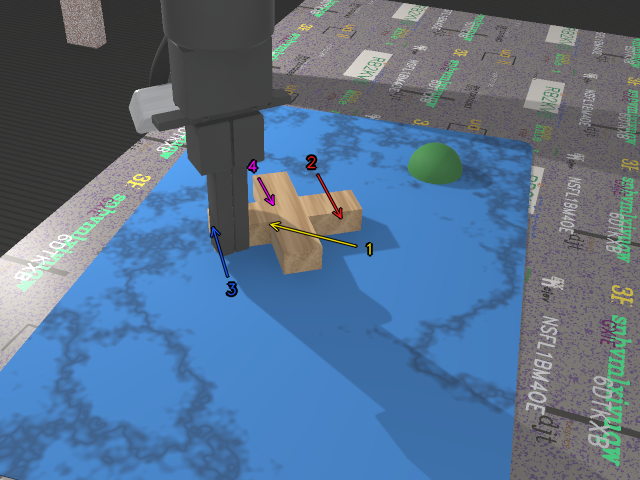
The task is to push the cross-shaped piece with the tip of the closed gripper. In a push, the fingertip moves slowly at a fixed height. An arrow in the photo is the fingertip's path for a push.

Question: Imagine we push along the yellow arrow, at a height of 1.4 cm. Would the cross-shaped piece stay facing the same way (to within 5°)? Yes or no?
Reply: No
